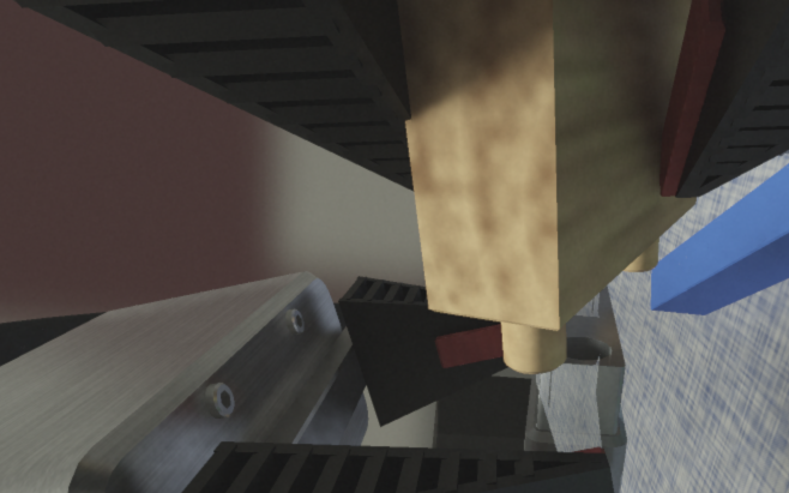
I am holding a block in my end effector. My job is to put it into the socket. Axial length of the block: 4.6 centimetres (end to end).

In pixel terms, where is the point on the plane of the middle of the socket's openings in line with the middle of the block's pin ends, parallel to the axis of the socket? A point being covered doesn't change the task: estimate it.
(592, 324)

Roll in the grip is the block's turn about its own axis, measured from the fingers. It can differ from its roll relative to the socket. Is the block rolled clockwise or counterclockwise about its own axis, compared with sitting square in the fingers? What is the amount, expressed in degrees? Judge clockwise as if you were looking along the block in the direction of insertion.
Clockwise, 23°

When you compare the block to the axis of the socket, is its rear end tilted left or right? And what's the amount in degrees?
Left, 5°

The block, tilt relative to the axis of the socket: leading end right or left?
Right

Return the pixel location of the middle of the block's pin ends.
(594, 305)

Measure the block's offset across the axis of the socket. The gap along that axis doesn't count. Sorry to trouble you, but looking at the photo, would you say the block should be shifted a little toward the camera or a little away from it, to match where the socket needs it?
away

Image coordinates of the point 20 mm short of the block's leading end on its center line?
(595, 164)

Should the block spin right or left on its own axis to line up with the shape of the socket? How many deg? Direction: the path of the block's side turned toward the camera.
Right, 24°

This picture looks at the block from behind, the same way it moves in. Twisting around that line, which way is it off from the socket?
Clockwise.

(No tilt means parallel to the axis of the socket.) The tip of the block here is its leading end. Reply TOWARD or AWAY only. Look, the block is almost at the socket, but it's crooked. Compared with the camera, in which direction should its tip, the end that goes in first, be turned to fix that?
TOWARD

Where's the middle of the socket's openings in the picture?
(578, 301)

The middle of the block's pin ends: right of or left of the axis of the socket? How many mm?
Right, 2.5 mm

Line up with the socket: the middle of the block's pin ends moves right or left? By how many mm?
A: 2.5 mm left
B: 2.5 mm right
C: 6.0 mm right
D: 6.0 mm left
A
